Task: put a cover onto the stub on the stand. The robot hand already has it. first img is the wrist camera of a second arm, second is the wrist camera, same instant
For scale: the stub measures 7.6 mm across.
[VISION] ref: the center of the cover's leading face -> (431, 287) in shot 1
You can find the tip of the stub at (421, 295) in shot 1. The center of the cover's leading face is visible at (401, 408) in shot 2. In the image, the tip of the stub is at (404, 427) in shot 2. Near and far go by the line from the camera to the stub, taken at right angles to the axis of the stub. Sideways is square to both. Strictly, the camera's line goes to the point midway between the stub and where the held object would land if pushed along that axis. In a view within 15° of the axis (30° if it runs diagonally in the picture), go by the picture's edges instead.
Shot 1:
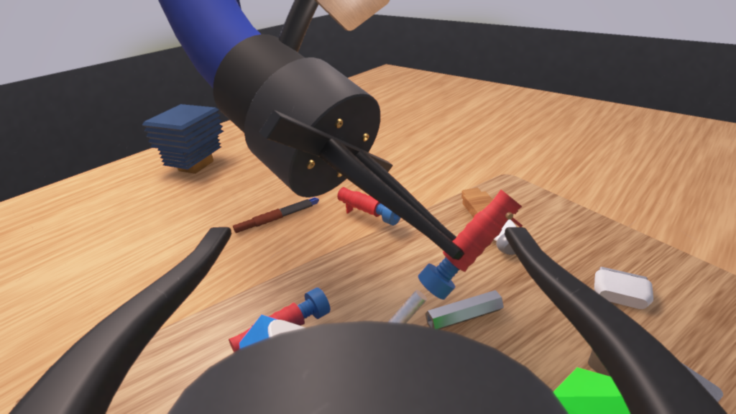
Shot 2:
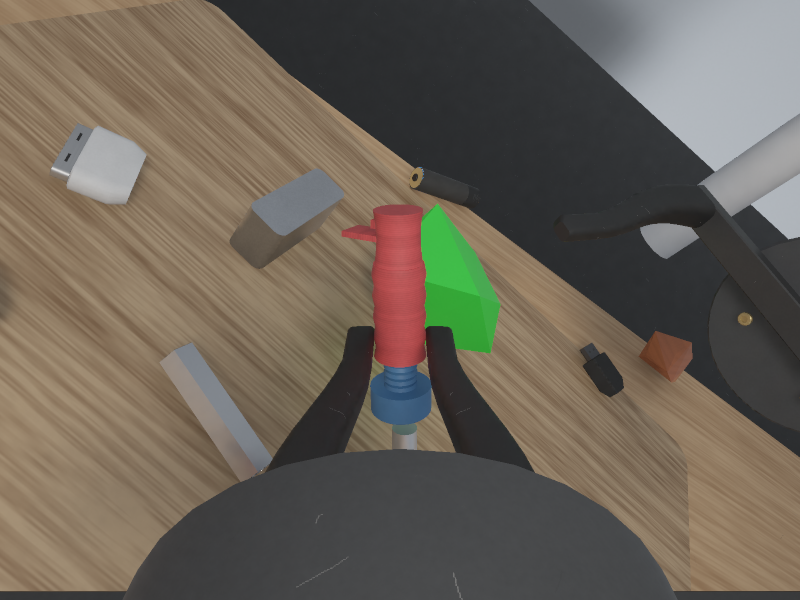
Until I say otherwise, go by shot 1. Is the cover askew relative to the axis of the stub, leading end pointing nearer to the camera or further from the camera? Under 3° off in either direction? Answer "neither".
neither

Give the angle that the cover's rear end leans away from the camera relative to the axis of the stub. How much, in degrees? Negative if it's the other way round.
1

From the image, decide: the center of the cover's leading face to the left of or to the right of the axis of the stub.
Right
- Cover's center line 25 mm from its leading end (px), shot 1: (463, 251)
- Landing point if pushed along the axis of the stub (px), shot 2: (401, 425)
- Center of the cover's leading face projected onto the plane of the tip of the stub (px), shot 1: (423, 296)
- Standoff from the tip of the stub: 6 mm
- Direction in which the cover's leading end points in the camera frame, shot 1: [-0.62, 0.76, 0.21]
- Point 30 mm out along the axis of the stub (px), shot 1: (459, 251)
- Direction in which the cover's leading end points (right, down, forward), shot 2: [0.01, 0.93, 0.37]

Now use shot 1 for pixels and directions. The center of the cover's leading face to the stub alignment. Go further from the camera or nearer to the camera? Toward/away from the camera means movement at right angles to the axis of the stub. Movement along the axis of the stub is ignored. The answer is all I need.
Nearer
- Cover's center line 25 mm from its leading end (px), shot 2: (399, 332)
